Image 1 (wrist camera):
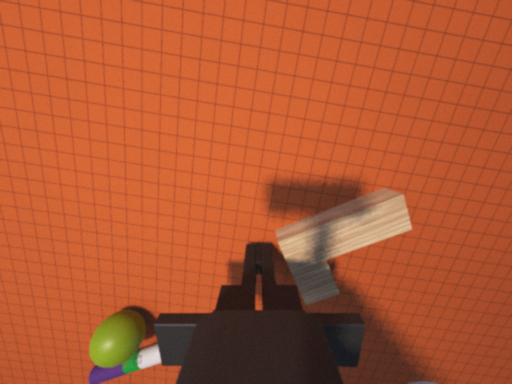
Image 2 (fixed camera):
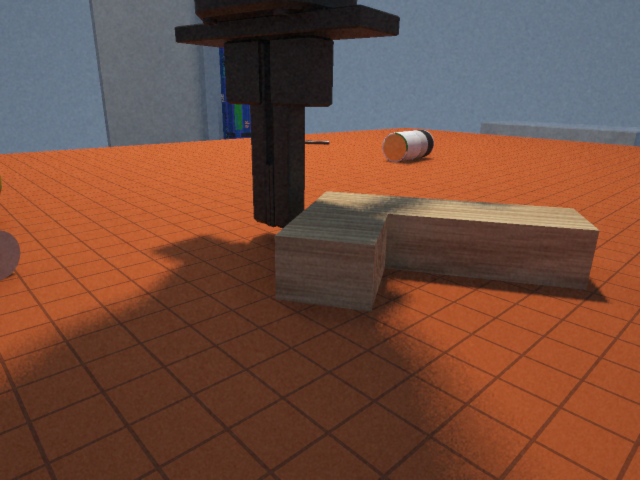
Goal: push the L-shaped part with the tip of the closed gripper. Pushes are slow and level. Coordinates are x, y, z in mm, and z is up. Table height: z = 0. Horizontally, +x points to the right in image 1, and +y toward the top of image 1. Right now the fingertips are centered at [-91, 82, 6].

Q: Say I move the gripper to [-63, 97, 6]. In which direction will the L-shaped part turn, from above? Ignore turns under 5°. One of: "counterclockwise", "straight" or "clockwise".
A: clockwise
